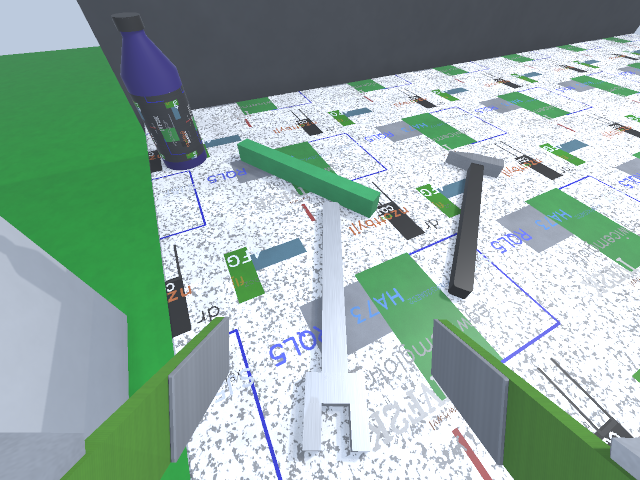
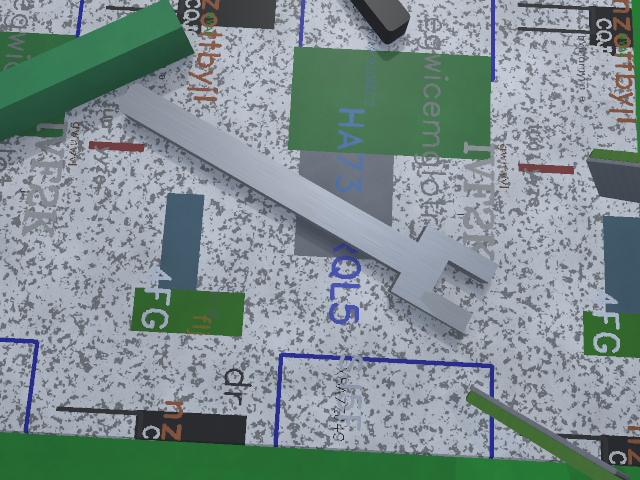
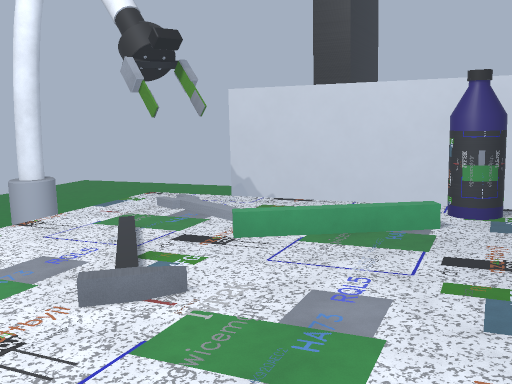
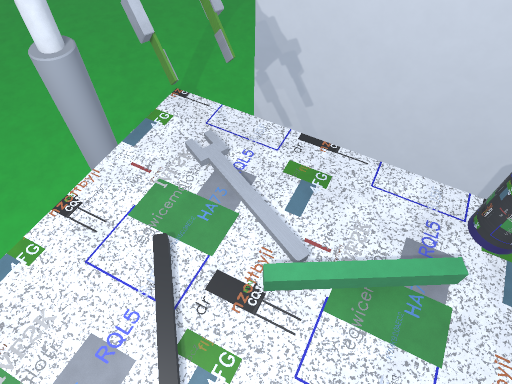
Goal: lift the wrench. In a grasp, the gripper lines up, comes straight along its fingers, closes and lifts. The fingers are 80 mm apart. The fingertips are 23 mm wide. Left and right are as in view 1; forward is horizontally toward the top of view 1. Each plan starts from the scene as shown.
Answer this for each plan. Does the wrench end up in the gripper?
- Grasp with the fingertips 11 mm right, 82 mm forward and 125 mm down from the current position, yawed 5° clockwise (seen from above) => No.
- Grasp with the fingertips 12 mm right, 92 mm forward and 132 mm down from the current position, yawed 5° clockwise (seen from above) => Yes.
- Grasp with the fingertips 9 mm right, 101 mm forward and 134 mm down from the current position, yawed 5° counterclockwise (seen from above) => Yes.
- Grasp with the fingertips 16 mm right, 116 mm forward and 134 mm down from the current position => Yes.
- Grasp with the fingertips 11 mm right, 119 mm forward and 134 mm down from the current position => Yes.
